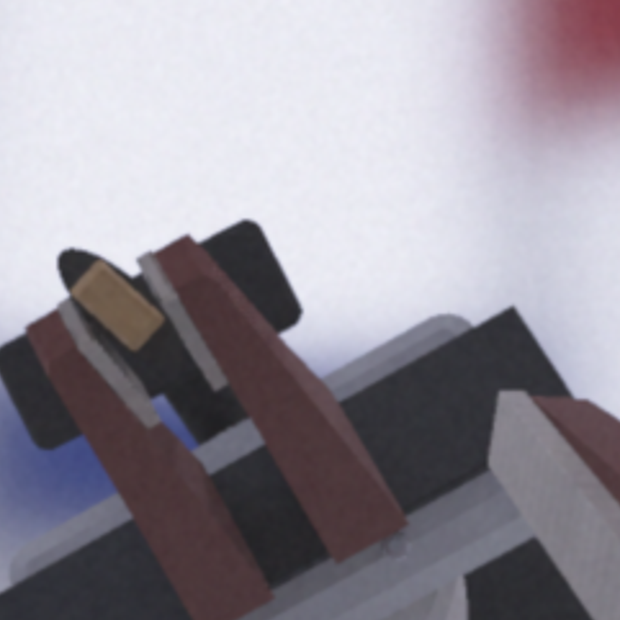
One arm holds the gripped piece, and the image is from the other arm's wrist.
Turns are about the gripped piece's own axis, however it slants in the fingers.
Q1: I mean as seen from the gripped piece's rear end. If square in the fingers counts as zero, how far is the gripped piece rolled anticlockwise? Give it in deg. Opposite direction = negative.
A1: -18

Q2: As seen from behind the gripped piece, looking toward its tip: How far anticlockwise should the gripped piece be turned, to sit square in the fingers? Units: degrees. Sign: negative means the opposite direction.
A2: 18

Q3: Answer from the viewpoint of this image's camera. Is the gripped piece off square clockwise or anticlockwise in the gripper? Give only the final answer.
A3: anticlockwise
